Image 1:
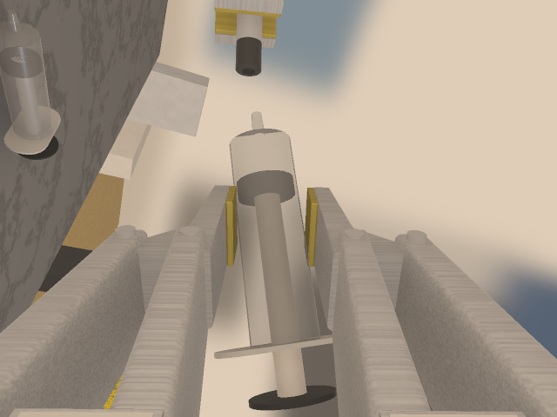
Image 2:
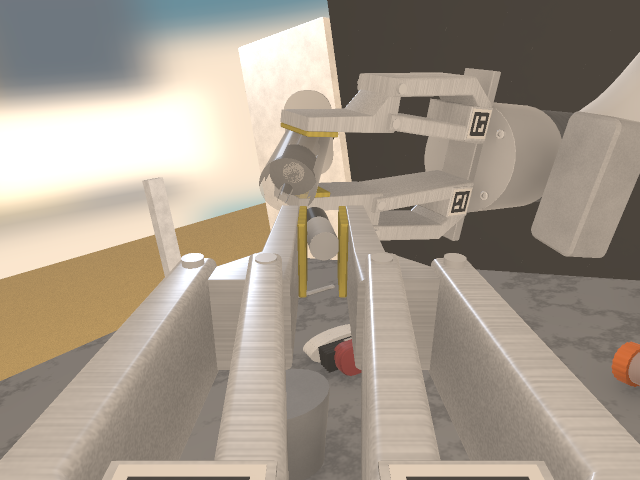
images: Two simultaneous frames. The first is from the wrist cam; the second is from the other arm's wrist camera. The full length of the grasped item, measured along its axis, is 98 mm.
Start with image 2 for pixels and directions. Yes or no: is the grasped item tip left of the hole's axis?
Yes
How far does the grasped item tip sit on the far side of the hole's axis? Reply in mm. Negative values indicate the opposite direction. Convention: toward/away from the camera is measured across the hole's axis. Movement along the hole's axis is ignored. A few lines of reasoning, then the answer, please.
Image 2: tip at [282, 199], hole at [314, 219]
Image 1: tip at [256, 114], hole at [248, 71]
Let g be the gap along the axis, d the offset away from image 2's camera, and s the offset to the right in image 2
s ≈ -8.4 mm
In image 2 it looks 10.8 mm out along the axis: 0.36 g - 0.93 d - 0.07 s = 10.8
In image 1 it looks 14.9 mm out along the axis: 0.92 g - 0.13 d - 0.37 s = 14.9
Solving: g = 11.9 mm, d = -6.4 mm
So: -6.4
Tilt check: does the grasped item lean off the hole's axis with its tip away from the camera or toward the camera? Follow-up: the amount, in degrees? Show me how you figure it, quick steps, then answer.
Tip at [282, 199]
50 mm back along its center line: [300, 154]
If it were straight, that would be at [275, 166]
The difference has a component of 4.9 px toward the camera
At about 2.16 px/mm, that's 4.9 / 2.16 = 2.3 mm
Its back end leans asin(2.3 / 50) = 3° that way, so its tip points away from the camera
So: Away, 3°
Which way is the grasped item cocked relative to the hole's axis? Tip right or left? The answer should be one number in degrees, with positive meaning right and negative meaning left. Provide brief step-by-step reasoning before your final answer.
Tip at [282, 199]
50 mm back along its center line: [300, 154]
If it were straight, that would be at [275, 166]
The difference has a component of 28.0 px right
At about 2.18 px/mm, that's 28.0 / 2.18 = 12.8 mm
Its back end leans asin(12.8 / 50) = 15° that way, so its tip points left
So: -15
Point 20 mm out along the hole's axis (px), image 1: [247, 127]
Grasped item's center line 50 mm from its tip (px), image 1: [273, 244]
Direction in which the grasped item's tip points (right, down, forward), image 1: [-0.13, -0.95, 0.28]
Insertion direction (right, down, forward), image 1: [0.02, -1.00, 0.07]
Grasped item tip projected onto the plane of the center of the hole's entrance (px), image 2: [284, 209]
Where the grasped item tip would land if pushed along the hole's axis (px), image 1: [256, 83]
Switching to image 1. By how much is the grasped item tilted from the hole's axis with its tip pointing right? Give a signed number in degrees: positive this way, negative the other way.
-7
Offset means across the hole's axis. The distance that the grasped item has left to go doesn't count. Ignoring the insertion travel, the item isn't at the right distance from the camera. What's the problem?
It's too far from the camera.
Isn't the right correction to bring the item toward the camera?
Yes
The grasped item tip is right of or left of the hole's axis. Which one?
Right
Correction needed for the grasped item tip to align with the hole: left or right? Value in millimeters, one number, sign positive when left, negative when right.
3.2
